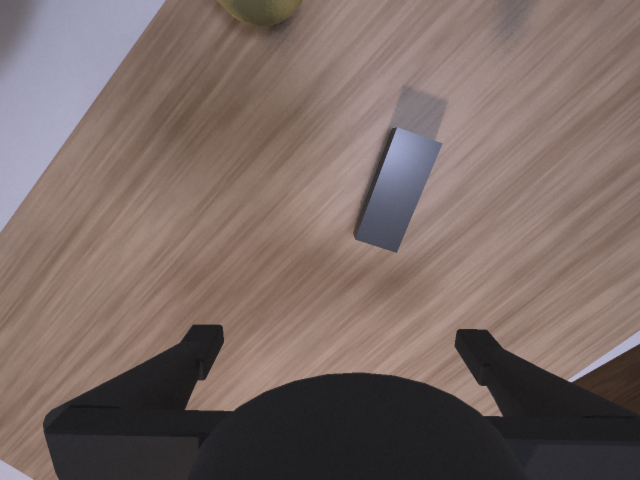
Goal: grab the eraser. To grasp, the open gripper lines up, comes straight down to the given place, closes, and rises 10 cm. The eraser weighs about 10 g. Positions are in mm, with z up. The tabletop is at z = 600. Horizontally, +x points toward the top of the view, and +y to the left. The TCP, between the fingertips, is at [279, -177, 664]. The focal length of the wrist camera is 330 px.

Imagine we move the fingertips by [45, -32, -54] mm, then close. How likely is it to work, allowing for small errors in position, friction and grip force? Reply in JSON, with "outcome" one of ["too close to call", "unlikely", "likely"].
{"outcome": "too close to call"}

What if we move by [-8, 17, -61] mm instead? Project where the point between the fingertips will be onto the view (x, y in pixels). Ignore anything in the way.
[300, 281]

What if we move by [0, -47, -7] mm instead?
[473, 325]

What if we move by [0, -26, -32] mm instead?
[396, 292]

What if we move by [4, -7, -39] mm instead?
[352, 277]
